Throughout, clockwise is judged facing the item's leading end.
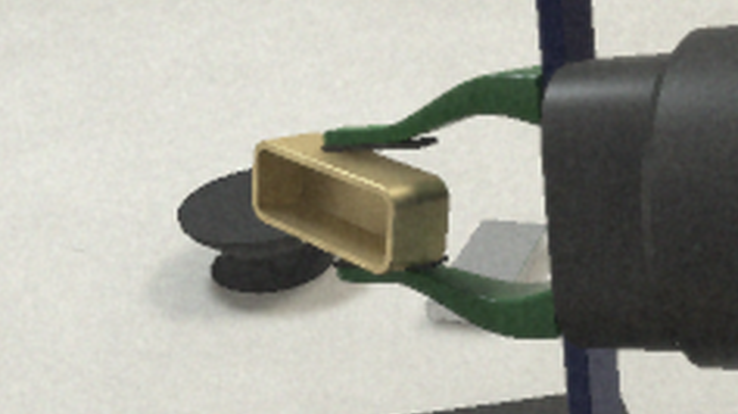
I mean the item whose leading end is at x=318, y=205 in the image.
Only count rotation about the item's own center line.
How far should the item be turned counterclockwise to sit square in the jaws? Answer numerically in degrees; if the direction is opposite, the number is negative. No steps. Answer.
13
